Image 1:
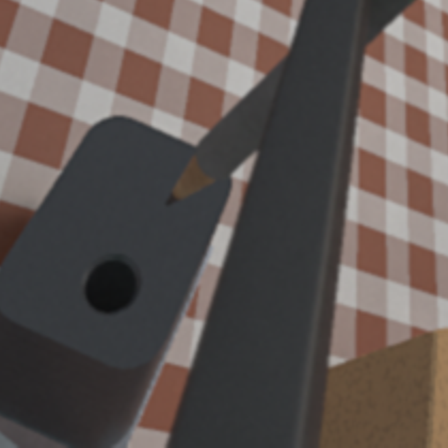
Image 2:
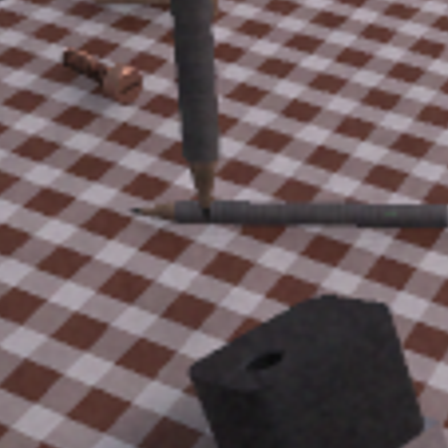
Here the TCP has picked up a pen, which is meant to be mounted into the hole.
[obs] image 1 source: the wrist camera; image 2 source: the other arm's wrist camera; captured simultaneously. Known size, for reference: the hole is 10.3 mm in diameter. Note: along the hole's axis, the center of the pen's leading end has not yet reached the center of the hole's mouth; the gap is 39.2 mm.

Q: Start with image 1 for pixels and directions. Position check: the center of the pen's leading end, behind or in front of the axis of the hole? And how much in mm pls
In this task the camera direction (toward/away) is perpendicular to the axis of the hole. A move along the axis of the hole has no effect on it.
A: 6 mm in front
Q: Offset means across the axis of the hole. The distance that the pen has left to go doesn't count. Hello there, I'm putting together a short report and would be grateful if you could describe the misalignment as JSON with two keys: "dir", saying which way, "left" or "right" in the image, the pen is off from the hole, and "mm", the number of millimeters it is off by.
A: {"dir": "right", "mm": 5}
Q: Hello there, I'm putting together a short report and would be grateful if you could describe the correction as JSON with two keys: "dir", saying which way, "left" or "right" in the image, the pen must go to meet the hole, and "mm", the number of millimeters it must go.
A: {"dir": "left", "mm": 5}
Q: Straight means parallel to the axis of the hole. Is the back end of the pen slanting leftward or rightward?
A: It slants rightward.
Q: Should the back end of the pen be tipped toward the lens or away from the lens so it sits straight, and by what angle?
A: Toward the lens, 3°
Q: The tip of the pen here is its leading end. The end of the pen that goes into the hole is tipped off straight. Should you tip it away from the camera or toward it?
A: away
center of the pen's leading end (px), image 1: (167, 203)
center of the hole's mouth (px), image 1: (111, 283)
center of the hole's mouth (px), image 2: (263, 360)
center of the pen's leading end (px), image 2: (206, 221)
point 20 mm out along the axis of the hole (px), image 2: (236, 287)
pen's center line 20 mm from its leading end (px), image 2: (200, 137)
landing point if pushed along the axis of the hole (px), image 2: (262, 372)
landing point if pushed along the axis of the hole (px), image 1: (127, 319)
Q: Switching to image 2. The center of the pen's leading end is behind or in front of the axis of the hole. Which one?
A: in front
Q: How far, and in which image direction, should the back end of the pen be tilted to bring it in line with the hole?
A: 14° to the left
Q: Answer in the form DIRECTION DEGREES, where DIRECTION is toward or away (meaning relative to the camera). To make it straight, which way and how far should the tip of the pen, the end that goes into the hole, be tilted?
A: toward 14
